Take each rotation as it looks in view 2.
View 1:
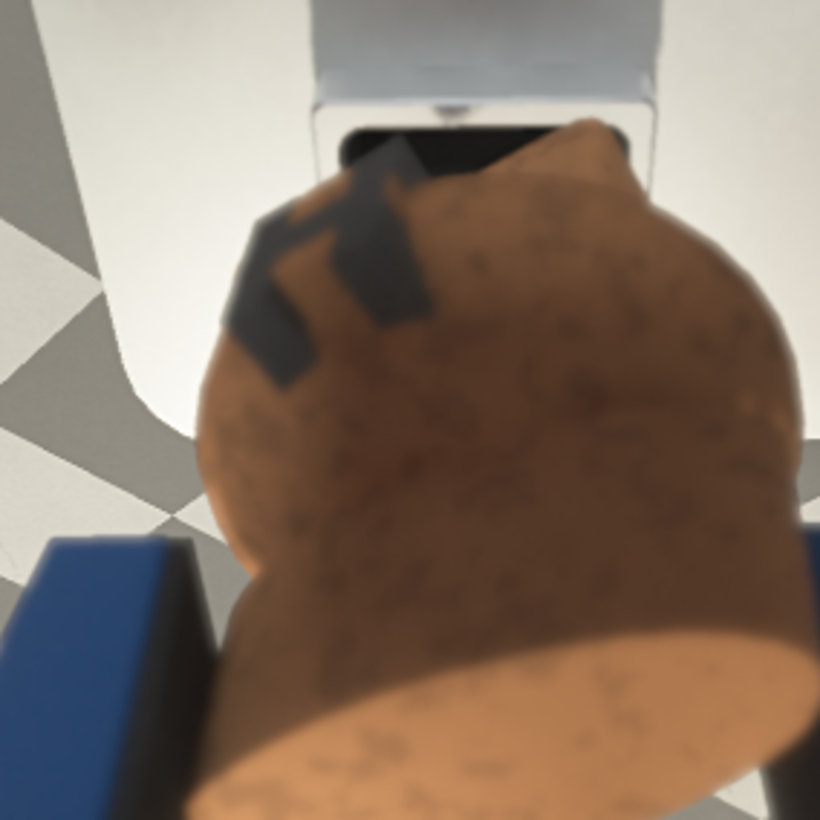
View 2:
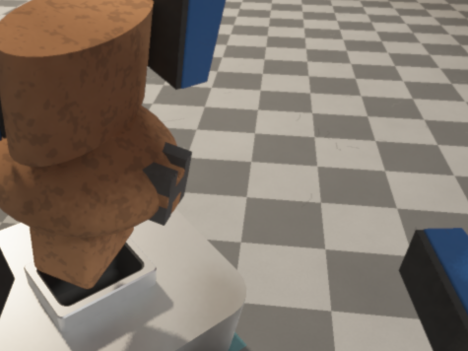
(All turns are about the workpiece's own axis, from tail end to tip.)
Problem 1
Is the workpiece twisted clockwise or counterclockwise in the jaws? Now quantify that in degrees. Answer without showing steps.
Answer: 31.4° counterclockwise
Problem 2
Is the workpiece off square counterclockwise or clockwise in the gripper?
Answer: Counterclockwise
